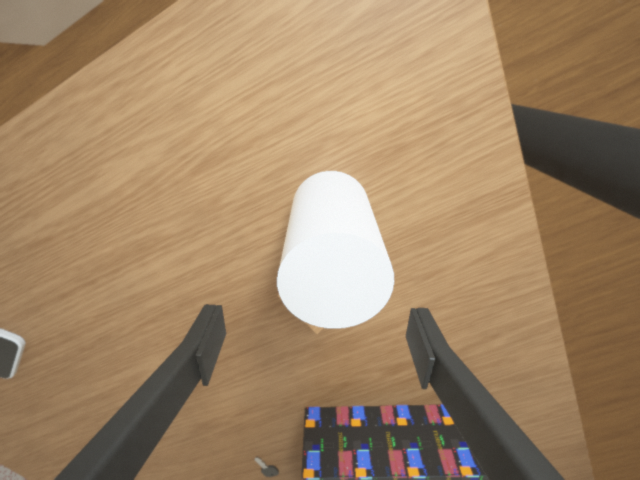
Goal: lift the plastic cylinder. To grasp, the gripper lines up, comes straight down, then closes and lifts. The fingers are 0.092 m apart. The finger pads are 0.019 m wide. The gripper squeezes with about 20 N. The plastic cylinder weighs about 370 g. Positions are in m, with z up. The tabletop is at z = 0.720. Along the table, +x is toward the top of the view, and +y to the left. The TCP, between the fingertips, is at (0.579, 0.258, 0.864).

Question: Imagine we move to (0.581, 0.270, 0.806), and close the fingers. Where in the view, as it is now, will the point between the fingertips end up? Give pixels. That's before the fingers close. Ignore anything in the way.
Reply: (299, 258)

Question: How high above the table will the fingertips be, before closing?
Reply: 0.086 m

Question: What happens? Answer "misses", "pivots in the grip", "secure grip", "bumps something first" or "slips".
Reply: bumps something first
